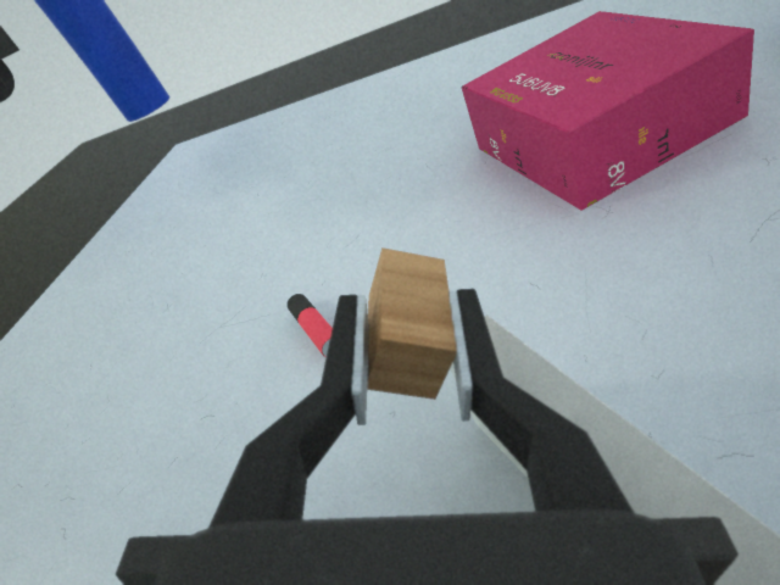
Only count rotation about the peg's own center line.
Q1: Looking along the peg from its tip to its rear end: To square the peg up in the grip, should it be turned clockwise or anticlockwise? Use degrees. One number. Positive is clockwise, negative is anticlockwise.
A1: 17
